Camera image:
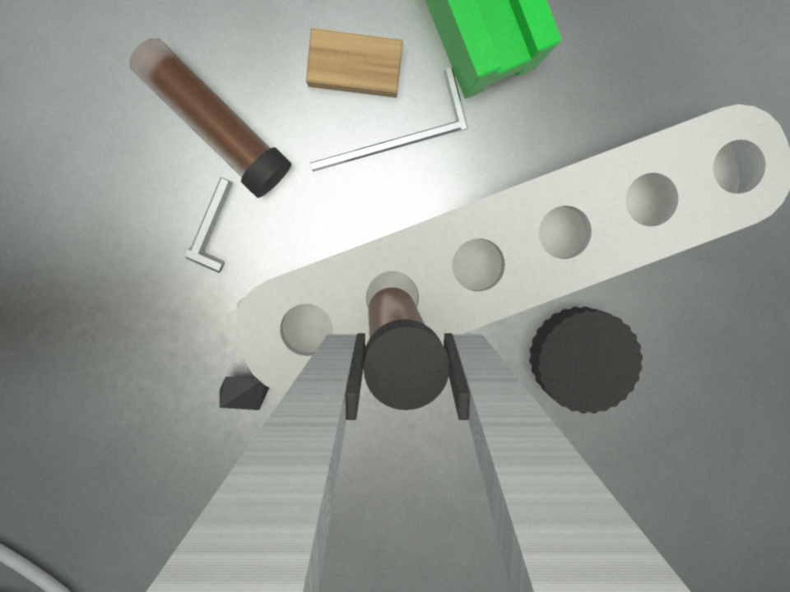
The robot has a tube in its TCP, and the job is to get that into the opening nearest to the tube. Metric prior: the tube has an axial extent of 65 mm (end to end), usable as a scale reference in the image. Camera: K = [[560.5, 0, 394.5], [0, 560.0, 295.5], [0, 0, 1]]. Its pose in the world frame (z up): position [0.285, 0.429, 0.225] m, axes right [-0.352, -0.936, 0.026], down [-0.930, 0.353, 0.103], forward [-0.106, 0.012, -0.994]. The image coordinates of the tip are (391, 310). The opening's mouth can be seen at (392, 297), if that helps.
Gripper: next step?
Tilt the tube's rear end 4° toward the top of the picture, pivoting on its tip. Shift the tube 3 mm toward the top of the picture. Then push it straight in.
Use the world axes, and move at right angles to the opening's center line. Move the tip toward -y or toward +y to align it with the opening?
-y
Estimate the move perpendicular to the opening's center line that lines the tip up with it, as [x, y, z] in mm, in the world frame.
[2.9, -1.5, 0.0]
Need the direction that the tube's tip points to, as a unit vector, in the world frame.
[0.08, 0.00, -1.00]
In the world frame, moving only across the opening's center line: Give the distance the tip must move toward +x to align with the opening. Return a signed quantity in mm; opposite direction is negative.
3
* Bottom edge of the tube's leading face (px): (391, 330)
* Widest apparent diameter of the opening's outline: 53 px
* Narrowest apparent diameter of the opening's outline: 52 px
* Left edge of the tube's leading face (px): (370, 310)
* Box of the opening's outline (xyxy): [365, 271, 418, 323]
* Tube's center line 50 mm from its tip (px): (402, 351)
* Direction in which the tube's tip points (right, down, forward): [-0.06, -0.17, 0.98]
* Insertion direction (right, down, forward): [-0.03, -0.10, 0.99]
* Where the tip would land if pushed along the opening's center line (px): (391, 307)
